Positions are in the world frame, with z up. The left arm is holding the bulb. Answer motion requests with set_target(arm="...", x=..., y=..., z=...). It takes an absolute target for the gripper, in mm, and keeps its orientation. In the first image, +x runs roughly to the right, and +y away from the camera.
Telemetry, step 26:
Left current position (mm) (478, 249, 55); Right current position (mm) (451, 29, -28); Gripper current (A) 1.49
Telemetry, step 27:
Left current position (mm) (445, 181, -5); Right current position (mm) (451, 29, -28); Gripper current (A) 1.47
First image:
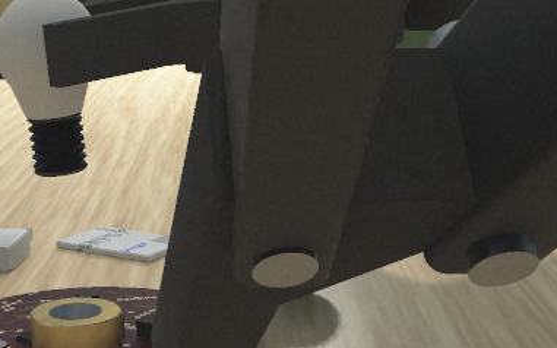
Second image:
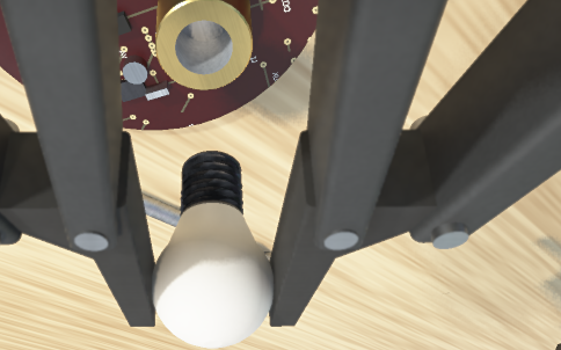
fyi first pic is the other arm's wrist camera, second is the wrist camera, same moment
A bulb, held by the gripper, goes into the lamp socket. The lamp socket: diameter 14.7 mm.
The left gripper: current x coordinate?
445
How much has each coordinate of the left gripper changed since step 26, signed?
(-33, -68, -60)
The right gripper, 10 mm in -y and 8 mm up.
set_target(arm="right", x=451, y=19, z=-20)
